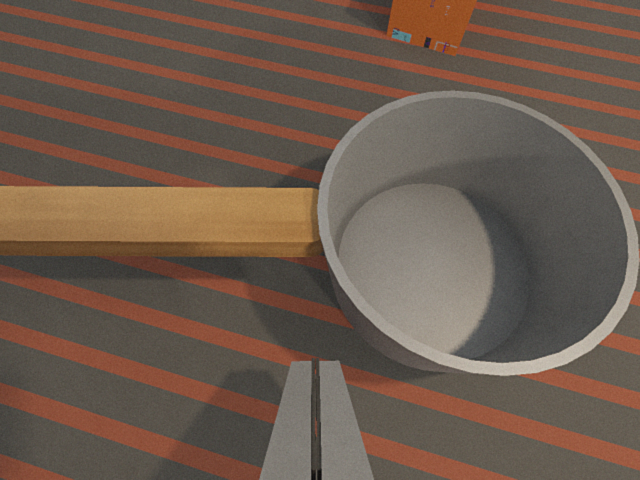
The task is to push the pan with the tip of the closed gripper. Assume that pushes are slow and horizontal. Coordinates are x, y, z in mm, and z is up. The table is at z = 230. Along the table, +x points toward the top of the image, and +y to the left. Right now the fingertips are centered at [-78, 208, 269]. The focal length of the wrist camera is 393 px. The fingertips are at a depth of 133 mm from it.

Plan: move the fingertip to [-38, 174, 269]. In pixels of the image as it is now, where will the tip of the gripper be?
[403, 264]

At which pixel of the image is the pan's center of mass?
[422, 247]

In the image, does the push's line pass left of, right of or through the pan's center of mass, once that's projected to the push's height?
Through it

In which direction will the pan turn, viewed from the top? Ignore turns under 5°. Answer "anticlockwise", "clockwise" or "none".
none

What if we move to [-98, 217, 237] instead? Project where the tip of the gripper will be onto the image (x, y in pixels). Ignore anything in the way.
[292, 436]

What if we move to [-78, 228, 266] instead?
[258, 376]

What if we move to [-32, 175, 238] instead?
[387, 277]

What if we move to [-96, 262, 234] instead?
[181, 430]

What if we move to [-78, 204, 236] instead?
[325, 383]

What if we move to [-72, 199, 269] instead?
[340, 355]
